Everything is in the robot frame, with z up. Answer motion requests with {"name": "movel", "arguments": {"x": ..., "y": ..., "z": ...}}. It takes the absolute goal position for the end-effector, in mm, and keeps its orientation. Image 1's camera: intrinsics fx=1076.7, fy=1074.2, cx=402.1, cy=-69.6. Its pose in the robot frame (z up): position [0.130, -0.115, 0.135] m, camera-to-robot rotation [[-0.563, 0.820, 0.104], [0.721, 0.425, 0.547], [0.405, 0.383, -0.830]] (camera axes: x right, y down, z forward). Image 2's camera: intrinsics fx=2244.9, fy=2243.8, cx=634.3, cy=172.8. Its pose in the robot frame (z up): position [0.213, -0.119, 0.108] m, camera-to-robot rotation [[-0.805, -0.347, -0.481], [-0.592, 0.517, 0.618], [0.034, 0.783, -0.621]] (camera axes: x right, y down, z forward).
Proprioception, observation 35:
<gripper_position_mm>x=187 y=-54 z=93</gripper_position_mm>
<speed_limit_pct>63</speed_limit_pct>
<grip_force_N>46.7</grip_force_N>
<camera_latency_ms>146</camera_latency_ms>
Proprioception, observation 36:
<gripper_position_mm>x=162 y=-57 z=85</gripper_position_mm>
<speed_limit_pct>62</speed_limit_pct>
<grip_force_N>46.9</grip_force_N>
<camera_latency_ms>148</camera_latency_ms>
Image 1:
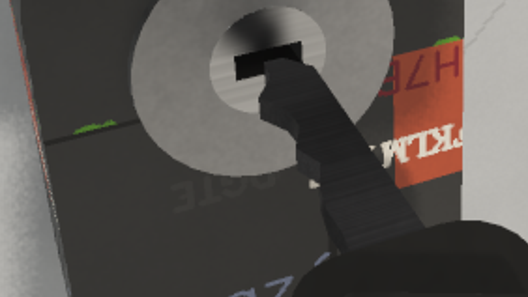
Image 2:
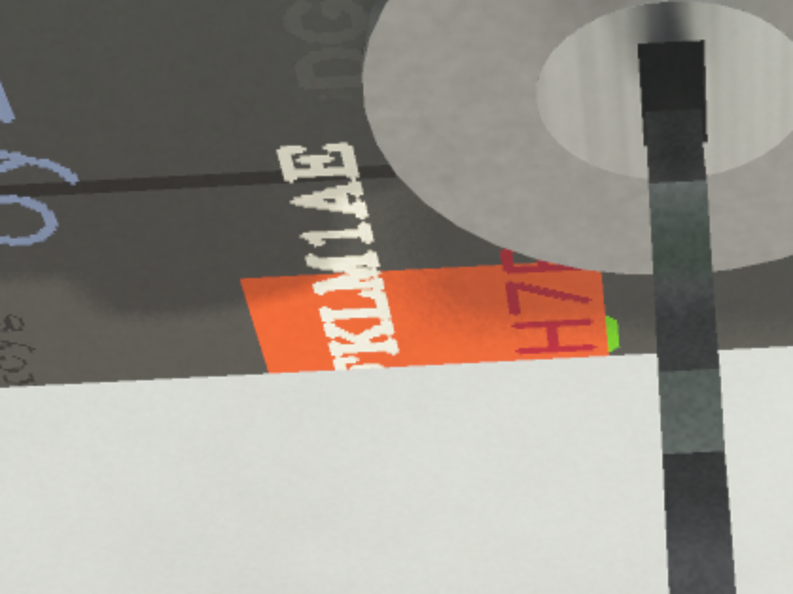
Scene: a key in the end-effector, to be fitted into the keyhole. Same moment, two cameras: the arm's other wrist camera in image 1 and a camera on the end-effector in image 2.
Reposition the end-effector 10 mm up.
{"name": "movel", "arguments": {"x": 162, "y": -57, "z": 95}}
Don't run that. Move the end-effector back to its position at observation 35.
{"name": "movel", "arguments": {"x": 187, "y": -54, "z": 93}}
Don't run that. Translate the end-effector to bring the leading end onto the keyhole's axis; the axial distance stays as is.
{"name": "movel", "arguments": {"x": 162, "y": -57, "z": 85}}
